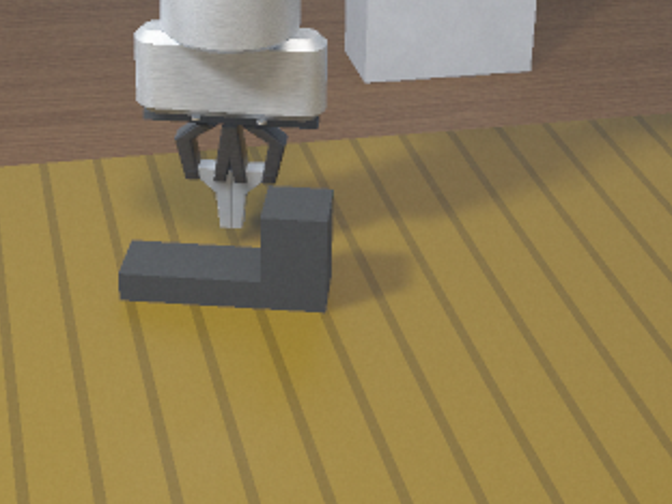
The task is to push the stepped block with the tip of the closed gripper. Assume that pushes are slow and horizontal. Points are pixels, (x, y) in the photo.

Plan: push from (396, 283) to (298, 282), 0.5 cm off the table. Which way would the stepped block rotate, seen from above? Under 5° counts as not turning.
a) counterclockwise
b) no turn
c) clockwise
b

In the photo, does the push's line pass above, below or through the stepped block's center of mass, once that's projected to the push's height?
Through it

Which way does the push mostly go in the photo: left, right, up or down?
left
